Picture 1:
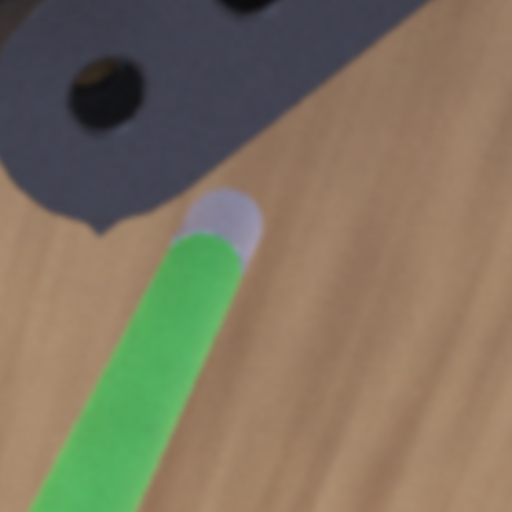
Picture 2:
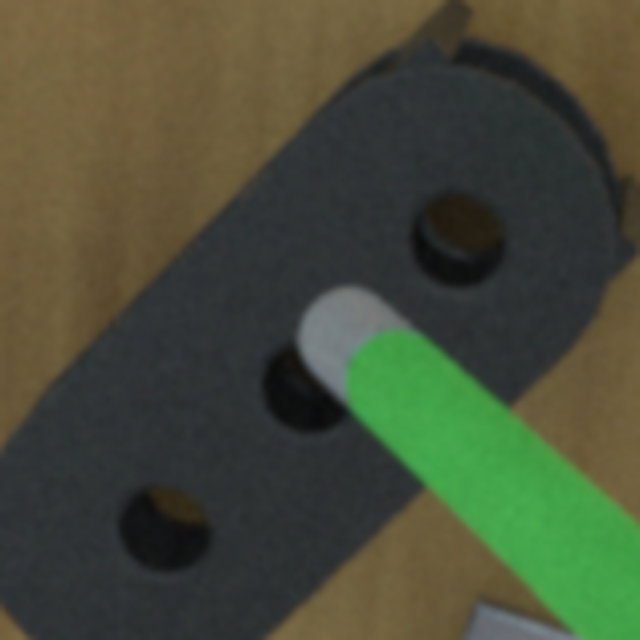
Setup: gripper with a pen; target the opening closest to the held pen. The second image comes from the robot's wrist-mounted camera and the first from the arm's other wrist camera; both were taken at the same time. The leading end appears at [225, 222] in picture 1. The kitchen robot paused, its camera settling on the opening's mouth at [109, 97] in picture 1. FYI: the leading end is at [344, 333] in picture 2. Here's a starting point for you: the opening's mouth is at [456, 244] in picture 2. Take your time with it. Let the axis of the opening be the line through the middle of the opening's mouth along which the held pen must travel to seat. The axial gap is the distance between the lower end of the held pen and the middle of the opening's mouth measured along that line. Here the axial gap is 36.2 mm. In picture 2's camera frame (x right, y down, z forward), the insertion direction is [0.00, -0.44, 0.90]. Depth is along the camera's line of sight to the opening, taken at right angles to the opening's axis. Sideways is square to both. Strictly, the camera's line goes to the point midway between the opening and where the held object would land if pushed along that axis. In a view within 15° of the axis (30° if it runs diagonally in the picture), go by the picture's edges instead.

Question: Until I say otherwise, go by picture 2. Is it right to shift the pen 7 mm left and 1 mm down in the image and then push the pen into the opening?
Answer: No. That move goes the wrong way. Swing the pen's tail end 23.2° left, pivoting on its leading end. Shift the pen 7 mm right and 1 mm down in the image. Then guide it straight in.
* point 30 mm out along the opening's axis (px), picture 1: [157, 192]
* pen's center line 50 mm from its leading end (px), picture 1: [134, 407]
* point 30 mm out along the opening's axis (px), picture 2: [427, 325]
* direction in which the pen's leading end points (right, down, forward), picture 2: [-0.40, -0.42, 0.81]
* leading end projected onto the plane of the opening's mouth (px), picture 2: [388, 234]
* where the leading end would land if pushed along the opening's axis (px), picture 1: [159, 104]
